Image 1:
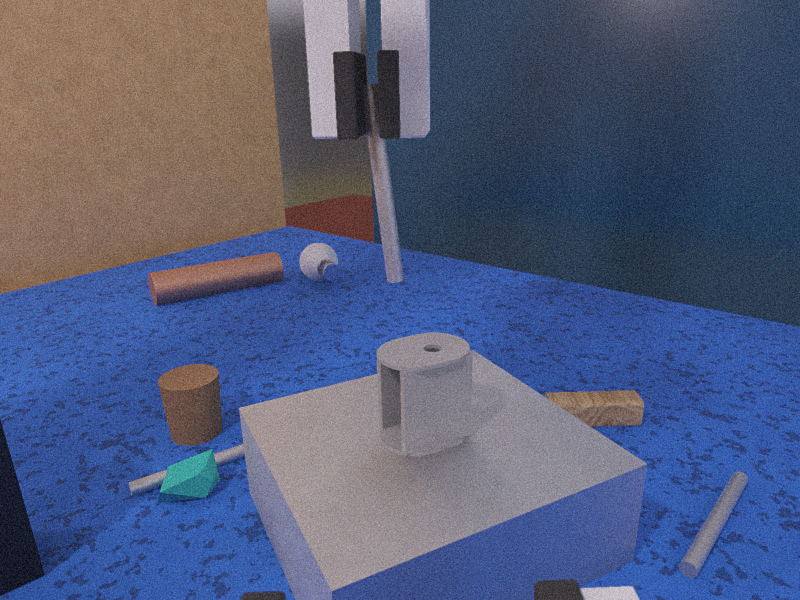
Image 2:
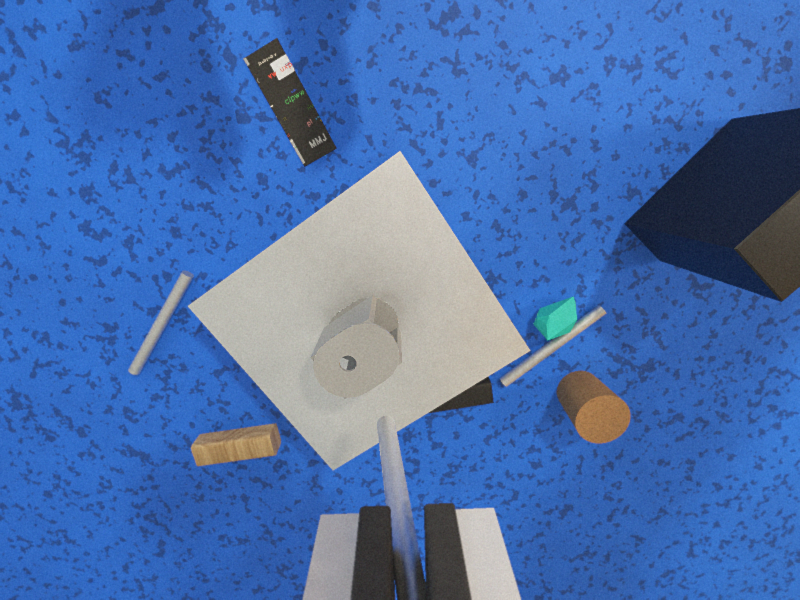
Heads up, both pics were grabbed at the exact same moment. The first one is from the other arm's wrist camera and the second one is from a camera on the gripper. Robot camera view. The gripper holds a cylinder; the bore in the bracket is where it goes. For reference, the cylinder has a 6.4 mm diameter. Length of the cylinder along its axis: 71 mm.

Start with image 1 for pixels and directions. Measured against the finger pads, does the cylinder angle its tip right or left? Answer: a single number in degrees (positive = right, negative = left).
6

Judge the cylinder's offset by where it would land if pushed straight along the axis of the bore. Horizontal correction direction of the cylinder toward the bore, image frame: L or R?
R

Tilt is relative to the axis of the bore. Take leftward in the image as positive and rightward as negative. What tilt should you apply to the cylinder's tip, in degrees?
6°

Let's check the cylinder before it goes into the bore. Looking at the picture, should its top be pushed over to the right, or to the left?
Right

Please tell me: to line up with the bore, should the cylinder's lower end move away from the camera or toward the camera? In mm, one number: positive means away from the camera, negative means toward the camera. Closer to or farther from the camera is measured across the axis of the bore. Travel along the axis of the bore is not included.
-14.3

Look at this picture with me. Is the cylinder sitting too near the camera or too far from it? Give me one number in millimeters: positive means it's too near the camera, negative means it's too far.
-14.3 mm
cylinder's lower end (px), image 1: (395, 279)
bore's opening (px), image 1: (432, 348)
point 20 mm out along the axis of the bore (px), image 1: (432, 297)
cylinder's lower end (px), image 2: (385, 423)
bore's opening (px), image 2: (347, 363)
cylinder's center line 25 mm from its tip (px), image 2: (392, 470)
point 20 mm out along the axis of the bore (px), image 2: (341, 388)
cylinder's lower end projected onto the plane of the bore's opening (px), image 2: (386, 392)
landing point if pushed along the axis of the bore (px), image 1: (396, 333)

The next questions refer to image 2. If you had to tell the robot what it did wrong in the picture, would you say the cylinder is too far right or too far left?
I'd say it's too far right.

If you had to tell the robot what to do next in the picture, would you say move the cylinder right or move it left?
I'd say move it left.
